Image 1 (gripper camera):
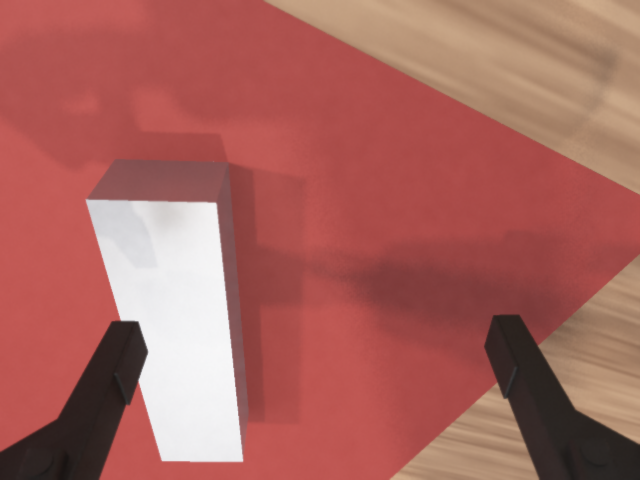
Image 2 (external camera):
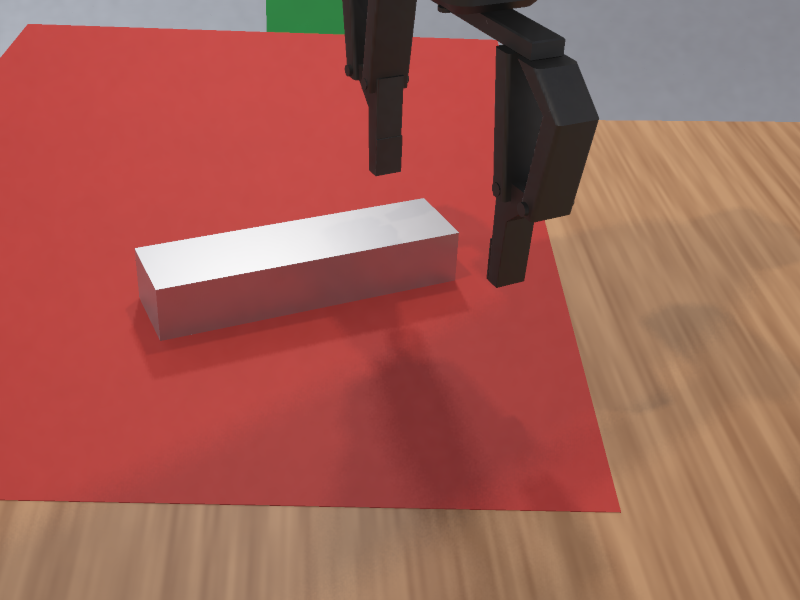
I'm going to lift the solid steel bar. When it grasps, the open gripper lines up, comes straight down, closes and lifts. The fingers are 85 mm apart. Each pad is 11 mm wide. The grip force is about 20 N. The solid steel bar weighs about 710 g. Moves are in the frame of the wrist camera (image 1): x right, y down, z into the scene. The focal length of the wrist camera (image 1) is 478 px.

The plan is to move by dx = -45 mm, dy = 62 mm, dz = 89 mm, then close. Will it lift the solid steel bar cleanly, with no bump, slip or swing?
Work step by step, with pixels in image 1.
Open fingertips: (115, 437) and (312, 434)
Their height above the table: 10 mm
Way in: clear.
The fingers overlap it by 13 mm from their tips.
Width at the pads: 32 mm
Once gripped, the pads press on it head-on.
Weight: about 710 g
Center of mass: (189, 335), 62 mm horizontally from the middle of where it's gripped
That's more twist than the pads can resist.
Answer: No.
